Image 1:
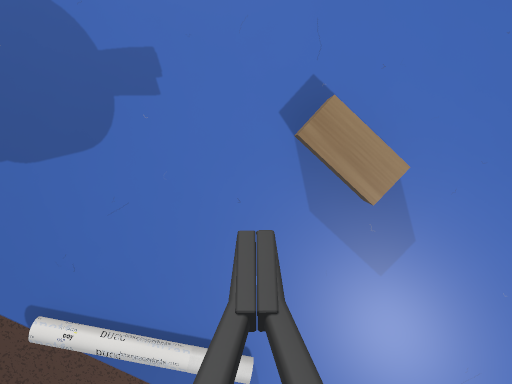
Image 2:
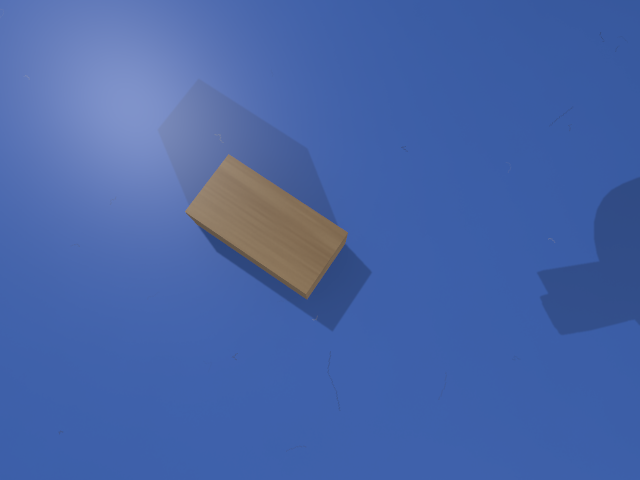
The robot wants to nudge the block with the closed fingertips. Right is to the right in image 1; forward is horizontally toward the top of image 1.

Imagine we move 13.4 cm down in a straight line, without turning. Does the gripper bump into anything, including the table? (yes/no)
yes
